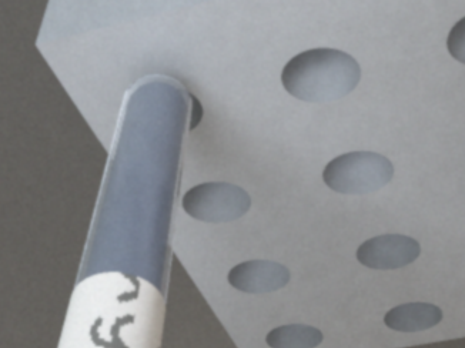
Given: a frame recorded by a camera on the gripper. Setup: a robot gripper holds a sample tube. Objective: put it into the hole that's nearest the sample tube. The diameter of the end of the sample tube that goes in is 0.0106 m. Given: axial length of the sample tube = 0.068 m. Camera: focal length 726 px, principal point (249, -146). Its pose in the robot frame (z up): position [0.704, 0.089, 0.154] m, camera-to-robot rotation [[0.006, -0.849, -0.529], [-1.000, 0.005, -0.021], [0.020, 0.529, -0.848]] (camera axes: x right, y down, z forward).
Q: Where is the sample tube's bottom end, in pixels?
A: (158, 99)

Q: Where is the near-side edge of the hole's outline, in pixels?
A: (167, 85)

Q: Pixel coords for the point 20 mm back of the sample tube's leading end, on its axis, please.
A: (137, 205)

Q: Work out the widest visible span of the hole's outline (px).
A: 78

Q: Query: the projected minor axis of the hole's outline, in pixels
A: 51

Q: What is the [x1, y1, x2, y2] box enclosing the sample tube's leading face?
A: [128, 74, 189, 123]

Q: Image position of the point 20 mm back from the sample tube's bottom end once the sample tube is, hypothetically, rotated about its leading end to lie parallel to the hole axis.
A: (145, 222)

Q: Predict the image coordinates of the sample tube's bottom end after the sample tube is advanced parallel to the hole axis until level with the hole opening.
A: (160, 83)

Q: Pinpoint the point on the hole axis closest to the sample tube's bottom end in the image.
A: (162, 127)

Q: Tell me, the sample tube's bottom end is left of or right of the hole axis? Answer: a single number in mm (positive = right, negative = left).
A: -1

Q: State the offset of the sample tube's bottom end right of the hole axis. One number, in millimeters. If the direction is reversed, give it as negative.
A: -1

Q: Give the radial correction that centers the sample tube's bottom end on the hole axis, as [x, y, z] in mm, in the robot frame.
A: [-6.8, -0.3, 0.0]

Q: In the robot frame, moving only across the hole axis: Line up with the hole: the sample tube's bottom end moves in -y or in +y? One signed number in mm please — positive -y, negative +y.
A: 0

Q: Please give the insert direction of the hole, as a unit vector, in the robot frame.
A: [0.00, 0.00, -1.00]

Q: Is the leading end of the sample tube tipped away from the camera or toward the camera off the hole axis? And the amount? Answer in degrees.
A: 9° away

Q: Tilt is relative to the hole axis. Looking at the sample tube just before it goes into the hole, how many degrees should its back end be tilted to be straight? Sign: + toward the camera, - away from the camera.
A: -9°

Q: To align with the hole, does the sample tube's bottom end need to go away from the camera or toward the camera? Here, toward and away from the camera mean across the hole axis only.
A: away

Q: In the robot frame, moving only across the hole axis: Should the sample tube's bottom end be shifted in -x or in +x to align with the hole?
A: -x

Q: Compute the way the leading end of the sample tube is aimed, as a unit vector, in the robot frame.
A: [-0.17, -0.04, -0.99]

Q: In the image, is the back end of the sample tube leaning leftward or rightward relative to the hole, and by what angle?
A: Leftward, 4°

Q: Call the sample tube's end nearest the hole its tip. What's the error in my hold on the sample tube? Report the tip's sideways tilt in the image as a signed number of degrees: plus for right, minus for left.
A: 4°

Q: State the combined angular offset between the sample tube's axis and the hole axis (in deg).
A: 10
